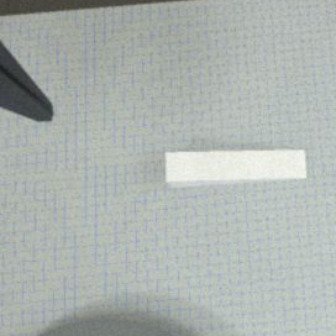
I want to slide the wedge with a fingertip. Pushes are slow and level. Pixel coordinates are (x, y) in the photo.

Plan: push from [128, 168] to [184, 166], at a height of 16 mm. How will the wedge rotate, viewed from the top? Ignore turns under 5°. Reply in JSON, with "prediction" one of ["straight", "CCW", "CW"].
{"prediction": "straight"}
